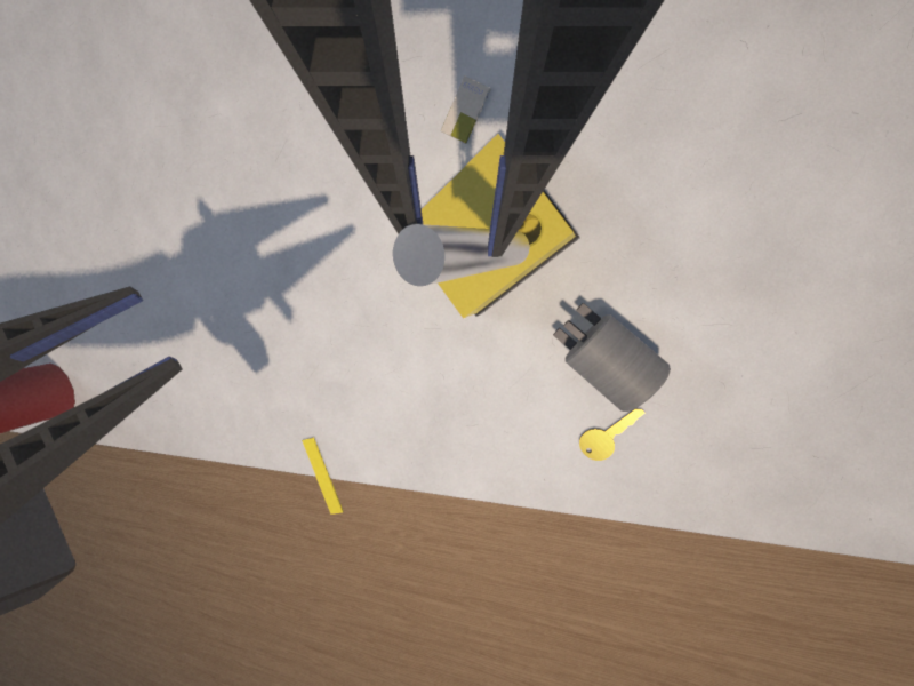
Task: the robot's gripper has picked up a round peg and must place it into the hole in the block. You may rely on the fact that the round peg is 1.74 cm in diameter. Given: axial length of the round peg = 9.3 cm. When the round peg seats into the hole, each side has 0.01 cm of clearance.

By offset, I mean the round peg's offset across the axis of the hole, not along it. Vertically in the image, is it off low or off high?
Low

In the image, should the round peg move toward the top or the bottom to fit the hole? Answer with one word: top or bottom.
top

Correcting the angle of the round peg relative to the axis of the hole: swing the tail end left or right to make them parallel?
right

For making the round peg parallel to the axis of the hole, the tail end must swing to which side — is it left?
no

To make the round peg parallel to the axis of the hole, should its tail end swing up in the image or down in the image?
up

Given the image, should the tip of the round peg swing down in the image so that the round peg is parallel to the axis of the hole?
yes
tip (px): (512, 248)
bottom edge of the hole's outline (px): (524, 245)
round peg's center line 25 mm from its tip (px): (496, 249)
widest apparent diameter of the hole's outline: 33 px
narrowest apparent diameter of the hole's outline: 30 px
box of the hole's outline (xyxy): [510, 213, 540, 245]
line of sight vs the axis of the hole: 11°
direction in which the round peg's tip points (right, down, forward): [0.42, -0.25, 0.87]

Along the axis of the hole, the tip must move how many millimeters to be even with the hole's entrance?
Can't tell exactly when looking along the axis: probably 22 to 46 mm. A side view would help.
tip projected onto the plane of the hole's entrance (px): (522, 250)
